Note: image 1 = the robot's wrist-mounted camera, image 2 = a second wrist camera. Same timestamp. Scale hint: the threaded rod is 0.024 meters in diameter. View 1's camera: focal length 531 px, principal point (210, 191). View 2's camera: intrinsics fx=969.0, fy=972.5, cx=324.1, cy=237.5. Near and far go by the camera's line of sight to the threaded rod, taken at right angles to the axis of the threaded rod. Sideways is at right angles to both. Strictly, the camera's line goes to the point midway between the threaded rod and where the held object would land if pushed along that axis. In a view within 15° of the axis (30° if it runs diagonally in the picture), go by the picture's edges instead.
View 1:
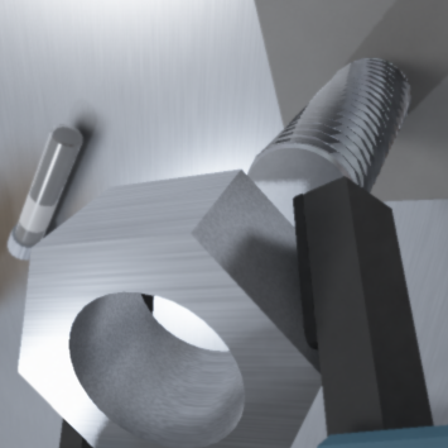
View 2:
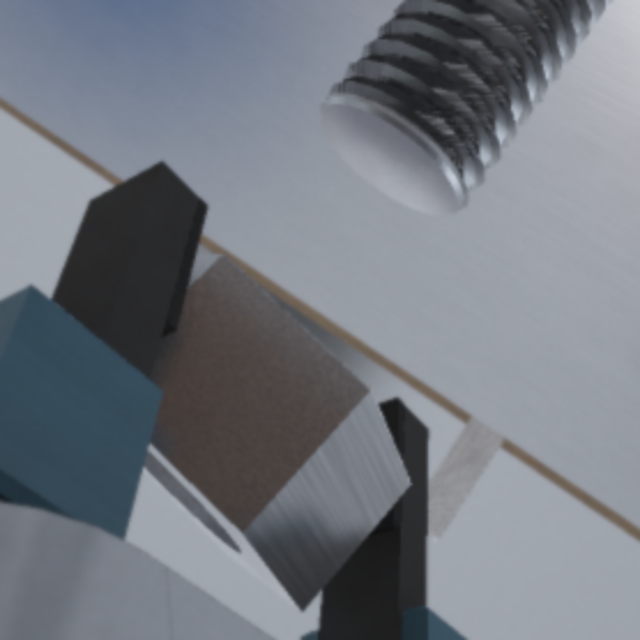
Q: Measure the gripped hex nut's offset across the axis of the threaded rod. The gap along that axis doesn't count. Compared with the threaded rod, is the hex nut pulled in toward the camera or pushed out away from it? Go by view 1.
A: Pushed out

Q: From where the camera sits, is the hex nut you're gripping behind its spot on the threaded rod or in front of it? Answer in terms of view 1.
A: Behind

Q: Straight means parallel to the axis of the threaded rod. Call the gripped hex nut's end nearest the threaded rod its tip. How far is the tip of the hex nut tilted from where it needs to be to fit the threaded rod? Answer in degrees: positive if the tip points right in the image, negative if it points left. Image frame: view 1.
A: -4°

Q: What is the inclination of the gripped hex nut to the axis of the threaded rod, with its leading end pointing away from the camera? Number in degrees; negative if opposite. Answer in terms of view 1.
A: +8

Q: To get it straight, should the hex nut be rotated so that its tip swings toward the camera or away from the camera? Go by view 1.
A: Toward the camera
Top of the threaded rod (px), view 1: (297, 199)
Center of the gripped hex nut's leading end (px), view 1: (205, 288)
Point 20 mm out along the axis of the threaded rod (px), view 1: (260, 253)
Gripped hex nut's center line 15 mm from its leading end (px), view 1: (168, 347)
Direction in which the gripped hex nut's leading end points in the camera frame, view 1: [0.33, -0.38, 0.86]
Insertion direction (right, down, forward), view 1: [0.45, -0.44, 0.78]
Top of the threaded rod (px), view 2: (387, 161)
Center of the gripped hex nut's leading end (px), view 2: (282, 361)
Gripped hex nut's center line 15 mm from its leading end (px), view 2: (199, 448)
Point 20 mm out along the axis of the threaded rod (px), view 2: (297, 279)
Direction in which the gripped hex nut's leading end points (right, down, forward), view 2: [0.66, -0.66, 0.35]
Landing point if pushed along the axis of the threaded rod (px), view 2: (408, 192)
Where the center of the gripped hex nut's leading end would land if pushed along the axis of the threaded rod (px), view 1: (269, 205)

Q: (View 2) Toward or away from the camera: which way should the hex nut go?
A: Toward the camera

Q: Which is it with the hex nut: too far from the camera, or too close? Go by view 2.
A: Too far from the camera, 4.5 mm.
